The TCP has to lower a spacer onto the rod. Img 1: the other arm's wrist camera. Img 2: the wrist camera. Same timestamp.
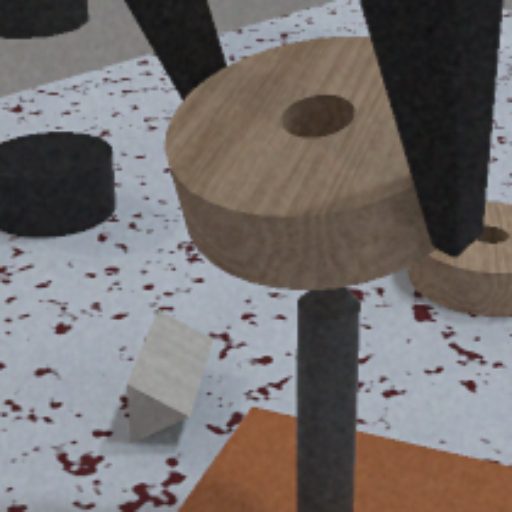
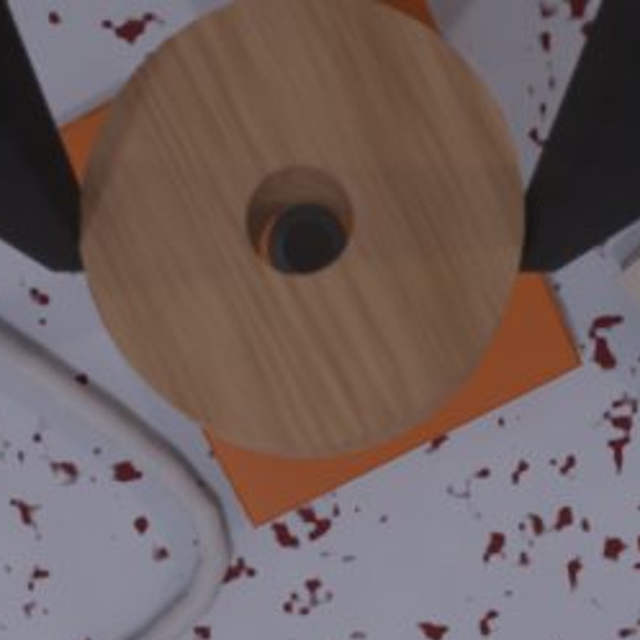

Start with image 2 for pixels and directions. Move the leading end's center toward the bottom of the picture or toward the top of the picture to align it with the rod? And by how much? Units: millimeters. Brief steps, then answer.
Leading end at (308, 253), rod at (307, 247)
Gap along the axis ≈ 18.6 mm
Pushed straight on, it lands at (307, 246)
Its miss has a component of 0.6 px toward the top of the picture
Scale that way ≈ 8.44 px/mm
Offset = 0.6 / 8.44 = 0.1 mm
Answer: 0.1 mm down
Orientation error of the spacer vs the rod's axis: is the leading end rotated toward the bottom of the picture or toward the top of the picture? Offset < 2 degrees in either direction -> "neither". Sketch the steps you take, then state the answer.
Leading end at (308, 253)
10 mm back along its center line: (301, 229)
If it were straight, that would be at (308, 257)
The difference has a component of 27.8 px toward the top of the picture
At about 10.02 px/mm, that's 27.8 / 10.02 = 2.8 mm
Its rear end leans asin(2.8 / 10) = 16° that way, so its leading end points toward the bottom of the picture
Answer: down
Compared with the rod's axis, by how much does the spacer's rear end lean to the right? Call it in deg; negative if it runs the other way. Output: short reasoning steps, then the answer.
Leading end at (308, 253)
10 mm back along its center line: (301, 229)
If it were straight, that would be at (308, 257)
The difference has a component of 6.6 px to the left
At about 9.57 px/mm, that's 6.6 / 9.57 = 0.7 mm
Its rear end leans asin(0.7 / 10) = 4° that way, so its leading end points to the right
Answer: -4
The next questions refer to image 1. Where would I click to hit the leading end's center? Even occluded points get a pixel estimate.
(330, 187)
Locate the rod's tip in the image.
(329, 292)
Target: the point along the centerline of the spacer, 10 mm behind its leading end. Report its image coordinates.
(321, 135)
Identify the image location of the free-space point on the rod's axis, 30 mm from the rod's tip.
(332, 117)
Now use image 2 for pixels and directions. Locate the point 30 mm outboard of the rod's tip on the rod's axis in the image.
(308, 258)
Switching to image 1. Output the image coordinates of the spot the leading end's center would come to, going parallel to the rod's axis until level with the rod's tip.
(328, 292)
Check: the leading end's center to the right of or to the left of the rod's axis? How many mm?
0.1 mm left
